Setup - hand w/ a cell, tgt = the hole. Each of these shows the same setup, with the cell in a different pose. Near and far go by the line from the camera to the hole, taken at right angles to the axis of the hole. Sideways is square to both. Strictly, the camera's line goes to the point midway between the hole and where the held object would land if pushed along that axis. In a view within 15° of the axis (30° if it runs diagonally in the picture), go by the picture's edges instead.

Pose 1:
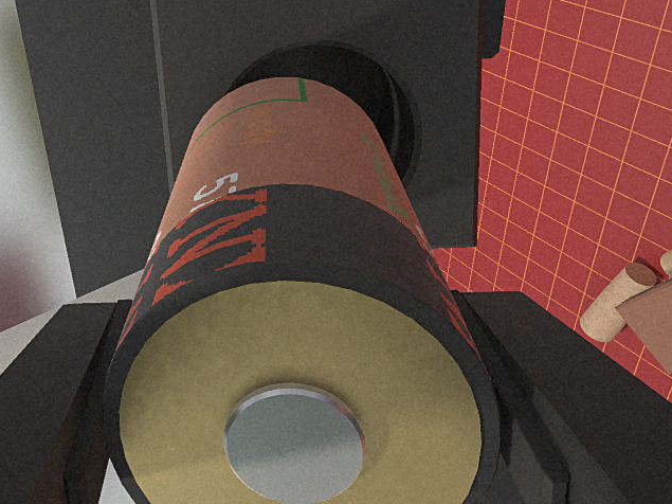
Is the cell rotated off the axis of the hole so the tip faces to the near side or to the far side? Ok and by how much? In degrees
0 degrees
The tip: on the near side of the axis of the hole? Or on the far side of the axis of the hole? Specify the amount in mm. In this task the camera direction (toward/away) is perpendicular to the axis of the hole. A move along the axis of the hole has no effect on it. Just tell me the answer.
2.0 mm to the far side

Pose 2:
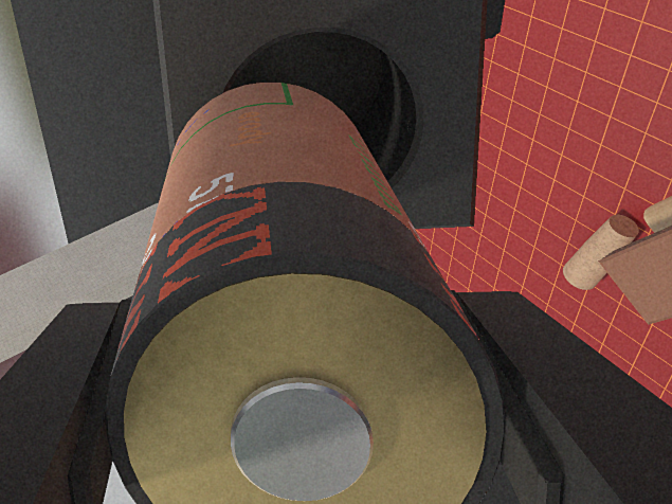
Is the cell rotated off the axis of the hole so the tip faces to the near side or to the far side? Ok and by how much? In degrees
5 degrees to the far side
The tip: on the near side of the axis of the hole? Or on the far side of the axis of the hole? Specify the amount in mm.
3.8 mm to the far side

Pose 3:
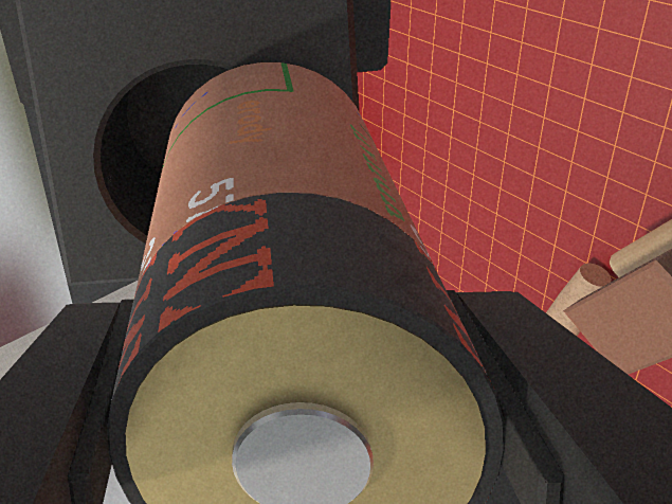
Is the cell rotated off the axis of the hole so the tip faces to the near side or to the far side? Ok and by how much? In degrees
5 degrees to the near side
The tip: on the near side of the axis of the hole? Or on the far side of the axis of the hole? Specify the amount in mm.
1.7 mm to the near side

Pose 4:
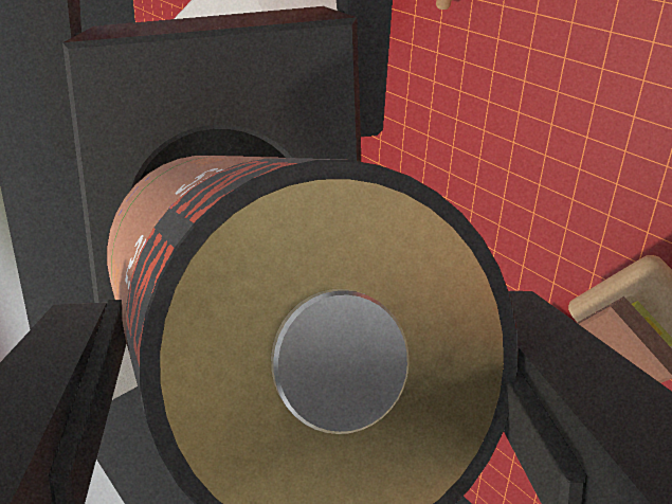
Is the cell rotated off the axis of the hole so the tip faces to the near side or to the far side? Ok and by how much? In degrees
15 degrees to the far side
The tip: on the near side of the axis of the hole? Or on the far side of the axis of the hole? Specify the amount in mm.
0.6 mm to the far side

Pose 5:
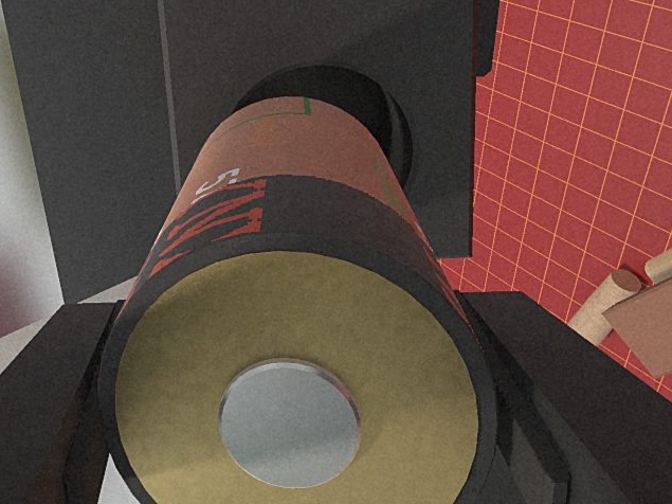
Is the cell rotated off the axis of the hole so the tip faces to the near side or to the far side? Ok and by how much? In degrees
5 degrees to the far side
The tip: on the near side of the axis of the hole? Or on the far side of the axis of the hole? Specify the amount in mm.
0.9 mm to the far side

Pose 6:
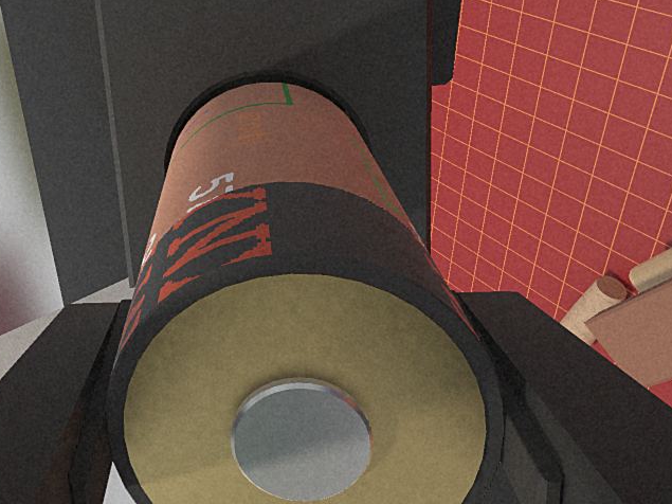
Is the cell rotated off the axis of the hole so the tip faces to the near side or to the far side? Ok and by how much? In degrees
0 degrees
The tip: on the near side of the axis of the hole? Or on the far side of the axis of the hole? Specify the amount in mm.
0.0 mm

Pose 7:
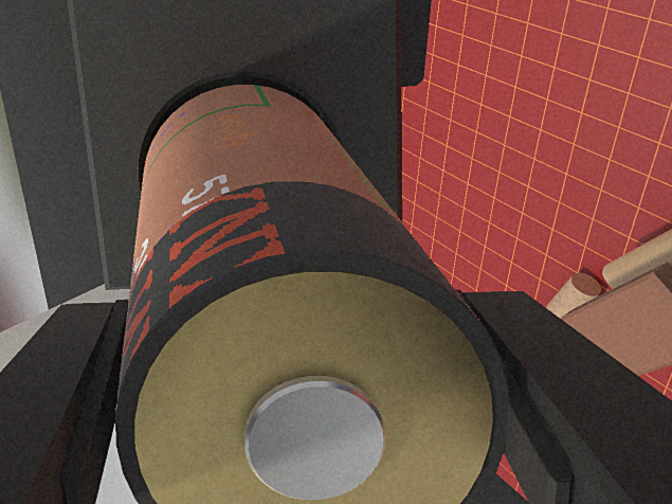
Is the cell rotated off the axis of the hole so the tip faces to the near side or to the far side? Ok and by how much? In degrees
0 degrees

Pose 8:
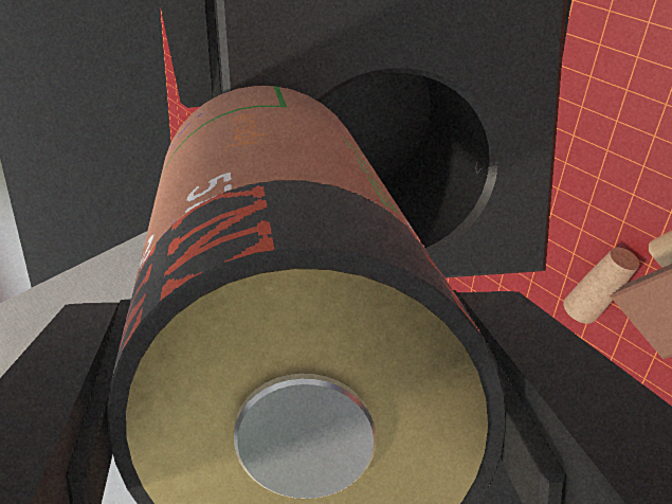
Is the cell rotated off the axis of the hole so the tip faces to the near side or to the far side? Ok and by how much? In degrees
4 degrees to the far side
